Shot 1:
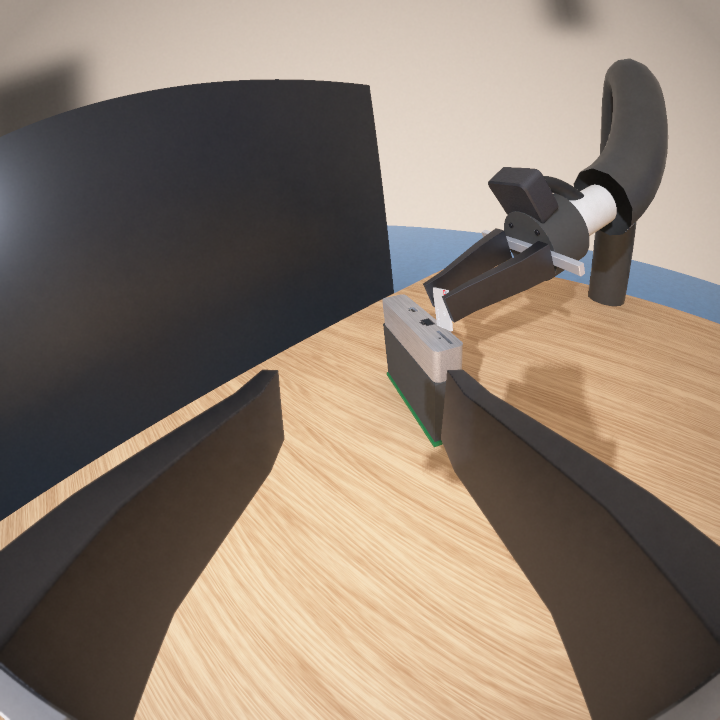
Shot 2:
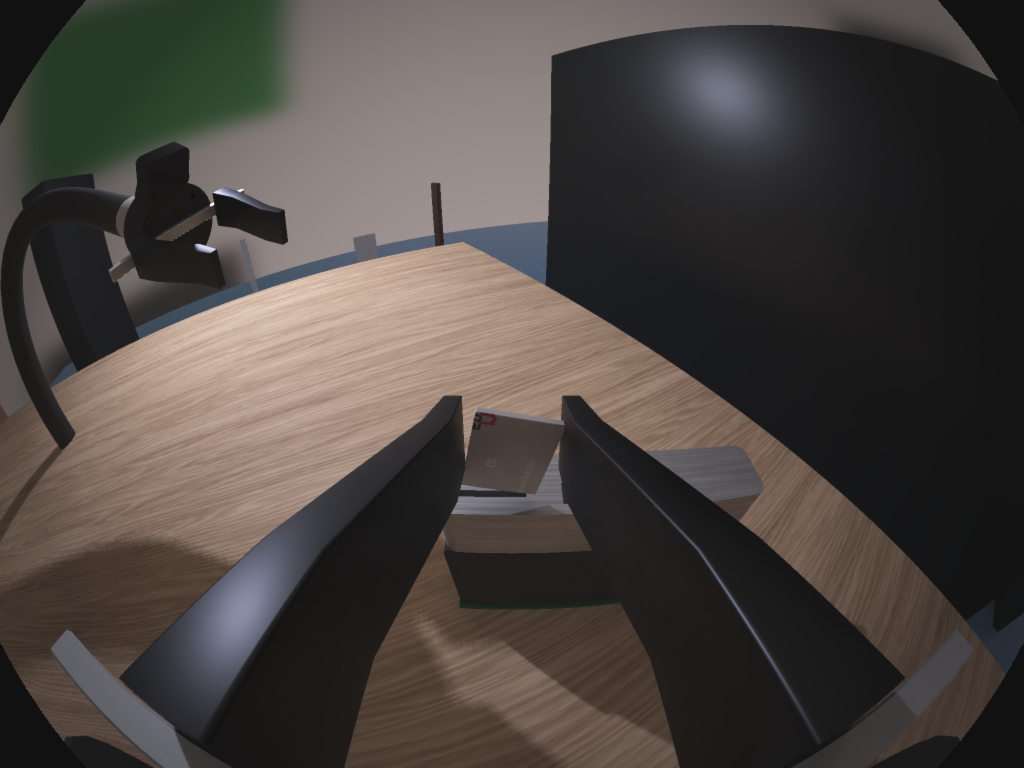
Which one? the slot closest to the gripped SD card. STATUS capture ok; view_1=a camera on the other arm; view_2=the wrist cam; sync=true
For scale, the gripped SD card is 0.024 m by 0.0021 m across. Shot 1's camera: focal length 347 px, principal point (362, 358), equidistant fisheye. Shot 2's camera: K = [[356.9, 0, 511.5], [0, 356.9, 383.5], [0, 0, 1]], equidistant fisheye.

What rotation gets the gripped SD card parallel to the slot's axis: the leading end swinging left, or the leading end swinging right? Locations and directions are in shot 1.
Left
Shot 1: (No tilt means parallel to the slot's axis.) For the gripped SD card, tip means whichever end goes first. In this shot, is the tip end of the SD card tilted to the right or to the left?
It's tilted to the right.
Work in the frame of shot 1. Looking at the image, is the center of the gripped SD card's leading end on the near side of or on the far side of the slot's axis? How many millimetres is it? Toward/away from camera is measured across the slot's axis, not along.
Far side, 3.7 mm
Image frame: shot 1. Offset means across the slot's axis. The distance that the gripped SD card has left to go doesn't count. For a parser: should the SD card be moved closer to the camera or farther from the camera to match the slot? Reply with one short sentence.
It should be moved closer to the camera.
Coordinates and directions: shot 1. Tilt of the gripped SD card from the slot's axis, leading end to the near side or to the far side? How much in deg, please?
Near side, 11°
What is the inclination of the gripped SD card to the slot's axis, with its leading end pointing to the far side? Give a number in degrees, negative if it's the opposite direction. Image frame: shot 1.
-11
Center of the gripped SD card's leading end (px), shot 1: (444, 328)
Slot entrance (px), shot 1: (444, 337)
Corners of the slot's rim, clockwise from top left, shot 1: (436, 331), (439, 330), (453, 343), (450, 344)
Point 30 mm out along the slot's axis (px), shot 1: (443, 302)
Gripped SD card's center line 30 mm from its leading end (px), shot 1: (440, 291)
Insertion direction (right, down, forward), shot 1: [0.12, 0.85, 0.51]
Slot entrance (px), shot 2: (489, 493)
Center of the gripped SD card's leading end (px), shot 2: (498, 487)
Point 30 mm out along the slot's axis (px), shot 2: (485, 430)
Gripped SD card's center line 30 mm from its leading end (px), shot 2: (520, 421)
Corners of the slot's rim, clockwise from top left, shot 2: (454, 489), (526, 490), (526, 497), (453, 496)
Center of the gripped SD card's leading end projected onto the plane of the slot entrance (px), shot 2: (499, 498)
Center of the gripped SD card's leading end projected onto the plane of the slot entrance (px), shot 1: (444, 334)
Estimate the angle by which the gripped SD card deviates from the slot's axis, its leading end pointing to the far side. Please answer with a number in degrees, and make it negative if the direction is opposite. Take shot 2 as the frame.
+2
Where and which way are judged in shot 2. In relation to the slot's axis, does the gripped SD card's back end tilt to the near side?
Yes
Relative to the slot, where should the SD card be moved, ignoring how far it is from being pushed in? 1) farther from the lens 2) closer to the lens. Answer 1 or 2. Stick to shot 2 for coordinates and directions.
1
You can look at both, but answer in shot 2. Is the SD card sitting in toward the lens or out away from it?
in
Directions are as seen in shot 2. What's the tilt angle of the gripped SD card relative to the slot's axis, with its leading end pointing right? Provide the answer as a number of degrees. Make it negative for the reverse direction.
-12
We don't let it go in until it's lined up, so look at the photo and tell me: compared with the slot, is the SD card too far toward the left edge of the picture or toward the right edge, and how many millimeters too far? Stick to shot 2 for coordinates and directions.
Toward the right edge, 3.0 mm
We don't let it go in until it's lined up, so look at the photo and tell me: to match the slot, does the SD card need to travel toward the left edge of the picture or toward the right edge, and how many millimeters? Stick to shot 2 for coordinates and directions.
Toward the left edge, 3.0 mm
